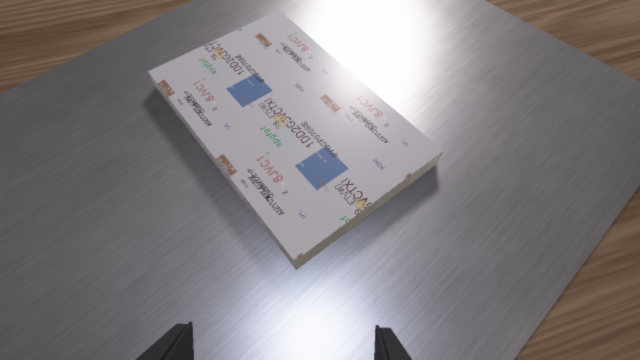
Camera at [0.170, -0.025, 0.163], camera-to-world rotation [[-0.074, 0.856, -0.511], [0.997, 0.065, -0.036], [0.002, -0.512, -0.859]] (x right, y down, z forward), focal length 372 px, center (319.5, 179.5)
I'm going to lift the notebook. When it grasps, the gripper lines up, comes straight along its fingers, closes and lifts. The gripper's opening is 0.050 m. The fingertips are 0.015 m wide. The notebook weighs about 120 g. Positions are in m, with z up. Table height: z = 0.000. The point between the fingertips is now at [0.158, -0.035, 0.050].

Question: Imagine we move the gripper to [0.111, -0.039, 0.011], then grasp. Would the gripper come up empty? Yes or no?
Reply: Yes

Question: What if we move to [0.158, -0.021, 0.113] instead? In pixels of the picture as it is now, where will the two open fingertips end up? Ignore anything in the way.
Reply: [161, 293] and [542, 300]

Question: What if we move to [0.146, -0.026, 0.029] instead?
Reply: [248, 319] and [394, 322]
